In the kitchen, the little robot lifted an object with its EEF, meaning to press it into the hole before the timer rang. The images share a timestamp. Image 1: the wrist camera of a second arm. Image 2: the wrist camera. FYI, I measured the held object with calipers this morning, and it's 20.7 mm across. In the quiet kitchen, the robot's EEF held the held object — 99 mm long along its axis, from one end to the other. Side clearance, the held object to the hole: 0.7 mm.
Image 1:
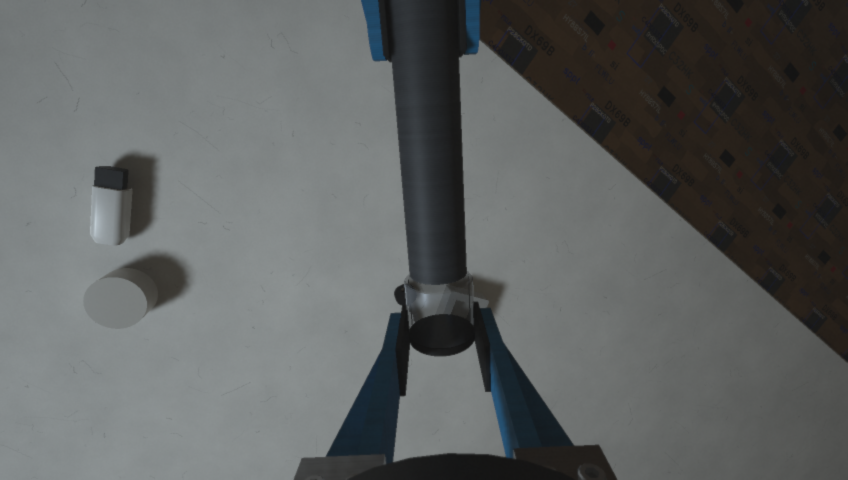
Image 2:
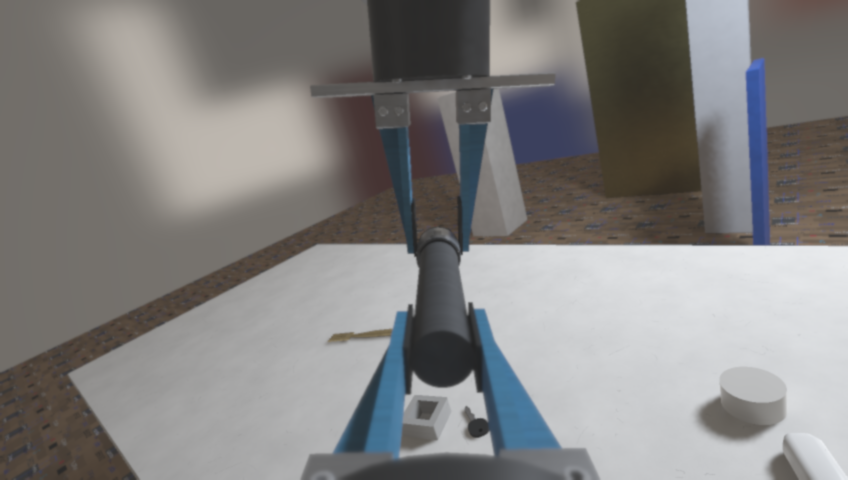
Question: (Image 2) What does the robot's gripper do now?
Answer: It's lined up and straight, so push it straight in.
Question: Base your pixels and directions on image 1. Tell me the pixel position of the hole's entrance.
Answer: [438, 278]
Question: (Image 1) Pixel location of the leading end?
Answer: [438, 272]
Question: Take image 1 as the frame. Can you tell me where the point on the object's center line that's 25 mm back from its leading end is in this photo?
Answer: [434, 205]
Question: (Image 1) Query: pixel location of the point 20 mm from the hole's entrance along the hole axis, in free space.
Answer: [435, 225]
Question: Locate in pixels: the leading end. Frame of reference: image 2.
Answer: [438, 260]
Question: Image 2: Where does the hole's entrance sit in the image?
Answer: [438, 258]
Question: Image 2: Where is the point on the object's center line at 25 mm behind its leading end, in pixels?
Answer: [439, 276]
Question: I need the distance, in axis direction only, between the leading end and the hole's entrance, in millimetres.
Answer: 2.1
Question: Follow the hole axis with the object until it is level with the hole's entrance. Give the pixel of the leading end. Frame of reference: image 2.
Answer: [438, 258]
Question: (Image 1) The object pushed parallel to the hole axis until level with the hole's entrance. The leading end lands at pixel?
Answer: [438, 278]
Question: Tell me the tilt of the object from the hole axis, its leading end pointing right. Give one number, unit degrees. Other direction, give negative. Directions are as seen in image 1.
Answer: 0
